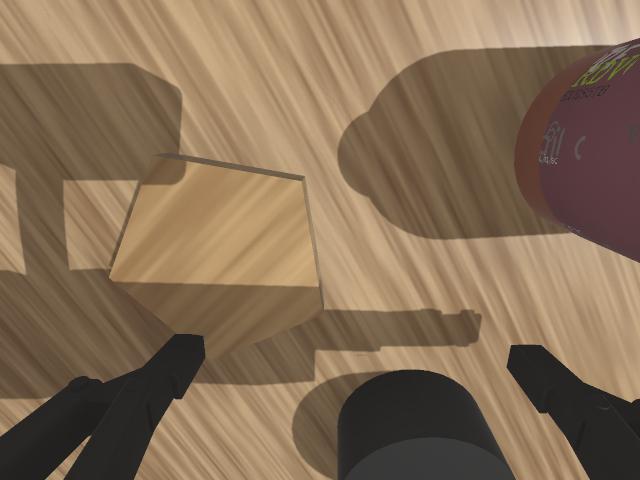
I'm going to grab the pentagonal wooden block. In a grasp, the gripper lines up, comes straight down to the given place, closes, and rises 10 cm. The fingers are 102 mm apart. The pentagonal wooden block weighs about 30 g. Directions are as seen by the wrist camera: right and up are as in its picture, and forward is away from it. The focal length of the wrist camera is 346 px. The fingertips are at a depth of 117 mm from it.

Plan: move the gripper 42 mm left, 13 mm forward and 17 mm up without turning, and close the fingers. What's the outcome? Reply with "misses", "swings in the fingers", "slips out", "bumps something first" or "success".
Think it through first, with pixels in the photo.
Open fingertips: (106, 290) and (374, 297)
Their height above the table: 5 mm
Way in: clear.
The fingers overlap it by 8 mm from their tips.
Width at the pads: 70 mm
Once gripped, the pads press on it about 20° from head-on.
Weight: about 30 g
Center of mass: (224, 257), 16 mm horizontally from the middle of where it's gripped
The pads can hold that.
Answer: success

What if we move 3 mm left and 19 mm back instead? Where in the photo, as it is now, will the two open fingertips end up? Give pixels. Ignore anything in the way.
(172, 366) and (534, 378)
